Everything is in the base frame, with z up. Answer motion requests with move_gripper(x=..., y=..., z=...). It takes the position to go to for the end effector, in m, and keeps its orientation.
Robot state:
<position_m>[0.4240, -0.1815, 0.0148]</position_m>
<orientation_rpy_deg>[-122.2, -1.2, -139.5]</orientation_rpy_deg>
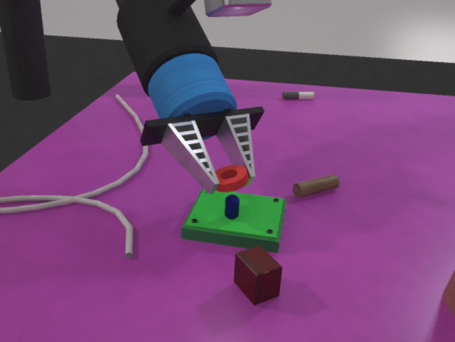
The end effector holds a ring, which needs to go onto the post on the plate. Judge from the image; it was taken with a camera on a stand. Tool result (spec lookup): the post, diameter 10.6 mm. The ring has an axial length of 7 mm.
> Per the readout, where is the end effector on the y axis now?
-0.1815
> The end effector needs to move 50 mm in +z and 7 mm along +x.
move_gripper(x=0.4310, y=-0.1815, z=0.0648)
